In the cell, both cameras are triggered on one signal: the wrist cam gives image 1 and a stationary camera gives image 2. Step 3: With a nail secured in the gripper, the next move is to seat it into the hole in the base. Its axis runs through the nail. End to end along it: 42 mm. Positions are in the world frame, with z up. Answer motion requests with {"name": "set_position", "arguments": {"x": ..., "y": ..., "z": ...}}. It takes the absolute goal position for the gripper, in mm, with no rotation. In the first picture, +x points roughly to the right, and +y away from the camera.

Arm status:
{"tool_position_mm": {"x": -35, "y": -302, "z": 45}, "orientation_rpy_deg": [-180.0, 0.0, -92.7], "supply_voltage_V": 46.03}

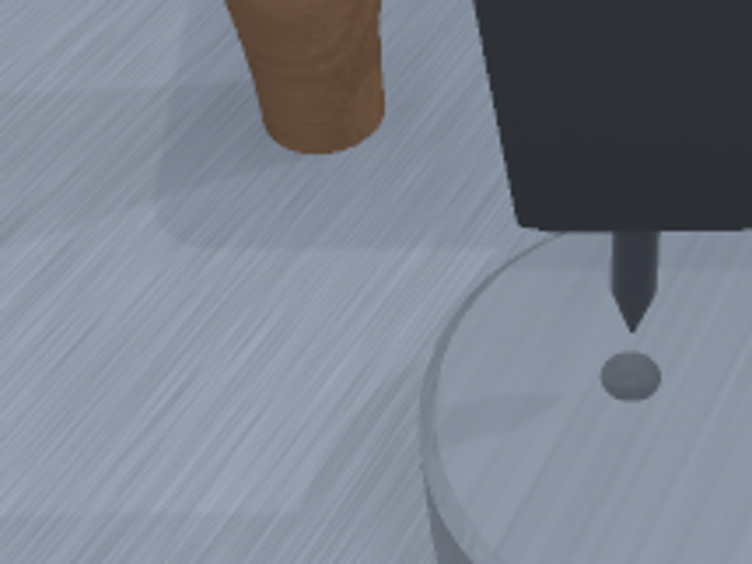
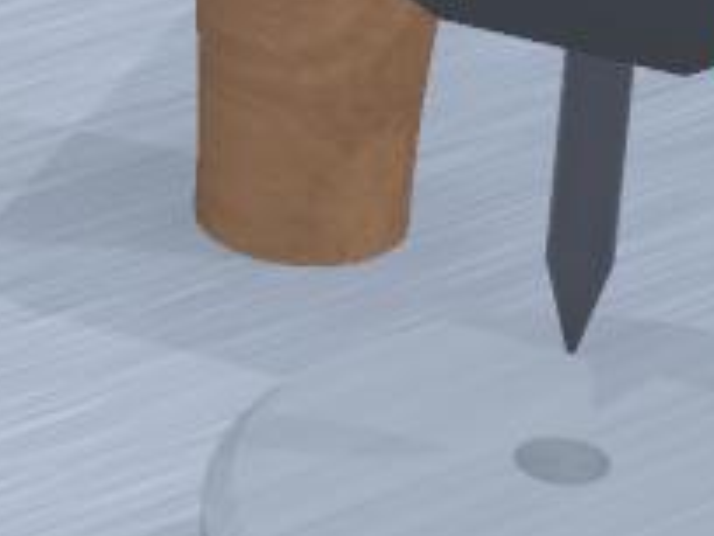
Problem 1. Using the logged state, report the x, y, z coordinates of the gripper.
{"x": -35, "y": -302, "z": 45}
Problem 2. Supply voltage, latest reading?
46.03 V
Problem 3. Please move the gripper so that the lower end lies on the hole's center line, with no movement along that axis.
{"name": "set_position", "arguments": {"x": -35, "y": -302, "z": 45}}
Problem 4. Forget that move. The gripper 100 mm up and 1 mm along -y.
{"name": "set_position", "arguments": {"x": -35, "y": -303, "z": 145}}
